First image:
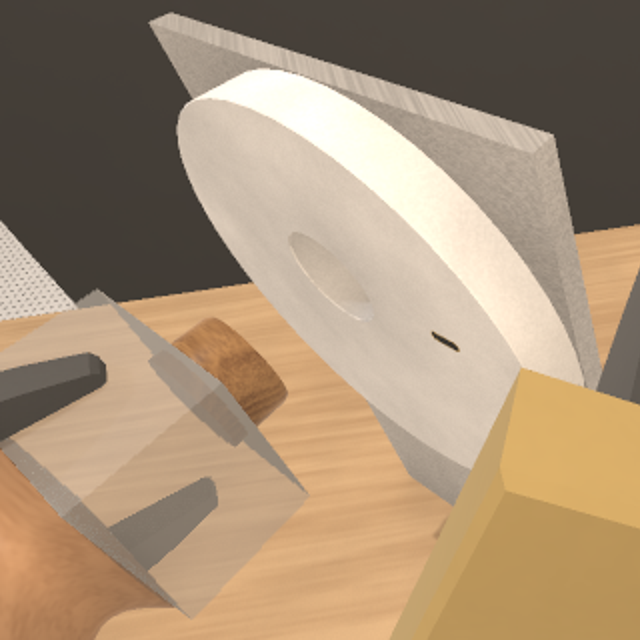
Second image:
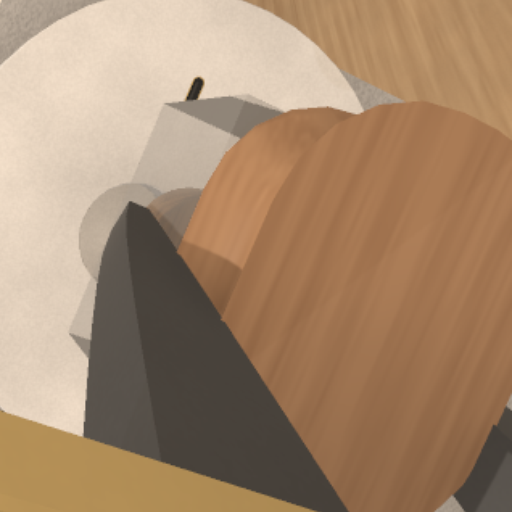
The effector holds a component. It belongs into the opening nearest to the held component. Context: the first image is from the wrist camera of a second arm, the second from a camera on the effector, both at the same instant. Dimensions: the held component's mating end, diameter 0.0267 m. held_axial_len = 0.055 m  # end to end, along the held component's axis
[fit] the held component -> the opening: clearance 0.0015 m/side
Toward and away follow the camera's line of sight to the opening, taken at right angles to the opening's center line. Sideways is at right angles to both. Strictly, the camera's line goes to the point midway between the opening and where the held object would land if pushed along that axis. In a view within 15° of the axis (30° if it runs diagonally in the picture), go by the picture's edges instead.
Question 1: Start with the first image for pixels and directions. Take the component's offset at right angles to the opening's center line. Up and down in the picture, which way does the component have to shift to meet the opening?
Up
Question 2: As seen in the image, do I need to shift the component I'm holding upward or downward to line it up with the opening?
upward
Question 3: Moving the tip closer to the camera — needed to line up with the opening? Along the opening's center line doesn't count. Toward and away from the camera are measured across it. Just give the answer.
No
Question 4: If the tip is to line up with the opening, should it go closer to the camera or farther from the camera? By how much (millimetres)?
2.6 mm farther
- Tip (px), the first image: (248, 357)
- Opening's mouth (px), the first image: (330, 278)
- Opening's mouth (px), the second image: (132, 238)
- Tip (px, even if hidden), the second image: (182, 246)
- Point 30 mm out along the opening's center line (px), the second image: (186, 264)
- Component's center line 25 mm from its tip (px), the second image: (249, 274)
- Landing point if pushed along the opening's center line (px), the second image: (137, 226)
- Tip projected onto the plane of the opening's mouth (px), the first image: (338, 282)
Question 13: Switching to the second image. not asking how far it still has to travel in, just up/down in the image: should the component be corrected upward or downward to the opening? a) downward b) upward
a
